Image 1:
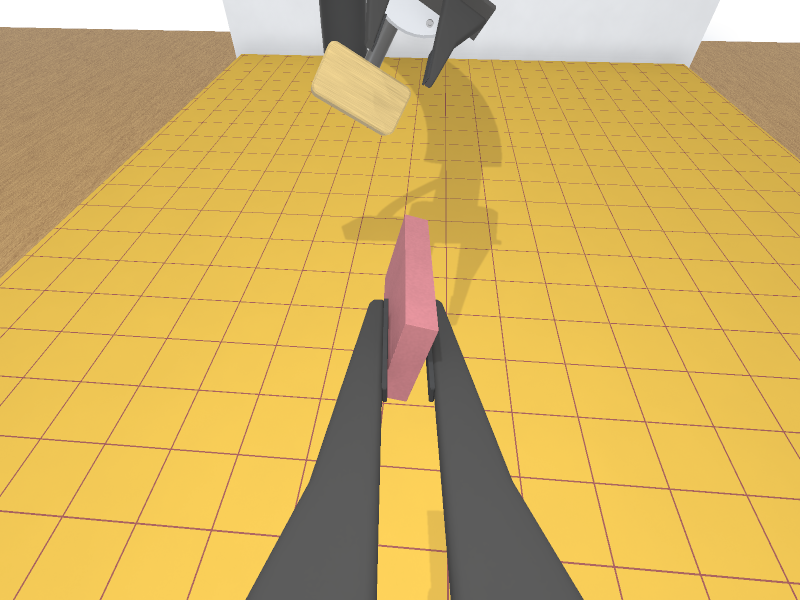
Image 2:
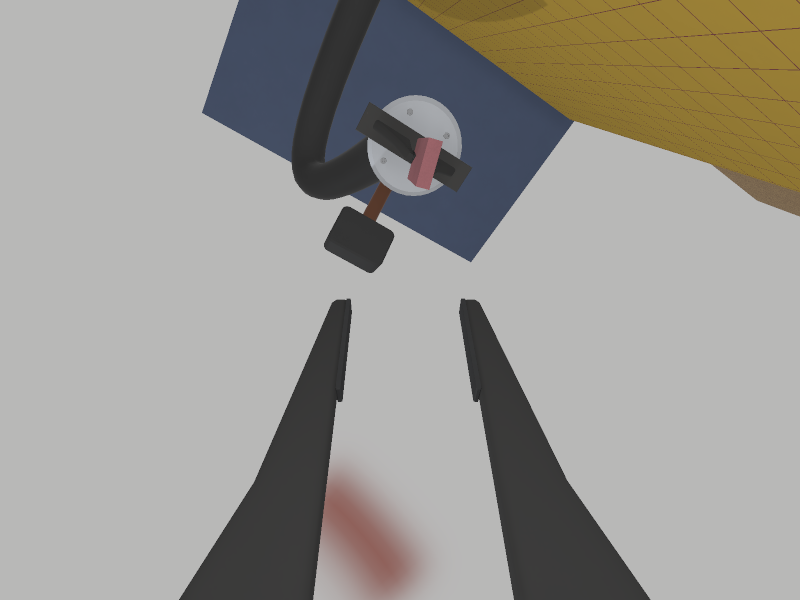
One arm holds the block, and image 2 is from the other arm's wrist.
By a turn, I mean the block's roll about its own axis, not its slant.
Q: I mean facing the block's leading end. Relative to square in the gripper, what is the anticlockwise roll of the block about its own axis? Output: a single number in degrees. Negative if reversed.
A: +15
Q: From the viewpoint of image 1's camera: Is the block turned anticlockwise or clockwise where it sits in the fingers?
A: clockwise
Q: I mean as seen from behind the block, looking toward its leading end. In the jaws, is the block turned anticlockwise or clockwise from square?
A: clockwise
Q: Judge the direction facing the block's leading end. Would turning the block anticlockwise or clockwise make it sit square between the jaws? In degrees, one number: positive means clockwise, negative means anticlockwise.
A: +15
